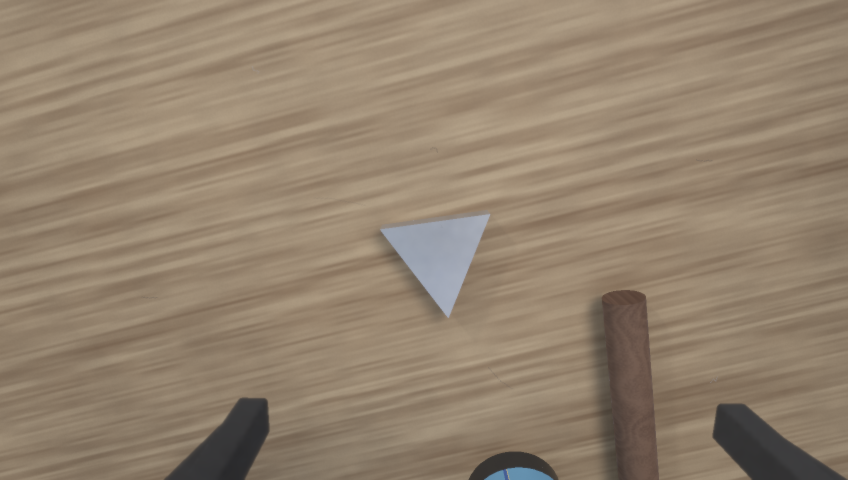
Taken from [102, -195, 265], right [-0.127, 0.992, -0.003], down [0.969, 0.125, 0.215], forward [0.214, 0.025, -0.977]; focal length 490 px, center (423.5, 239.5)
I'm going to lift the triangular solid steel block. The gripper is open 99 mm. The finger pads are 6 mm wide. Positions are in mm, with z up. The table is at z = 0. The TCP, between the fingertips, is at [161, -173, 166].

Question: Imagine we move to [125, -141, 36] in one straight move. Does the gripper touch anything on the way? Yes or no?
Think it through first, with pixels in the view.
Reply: Path of the gripper's tip: [491, 417] to [533, 198]
Height above the table: 166 mm to 36 mm
Nothing is in the way.
Answer: No
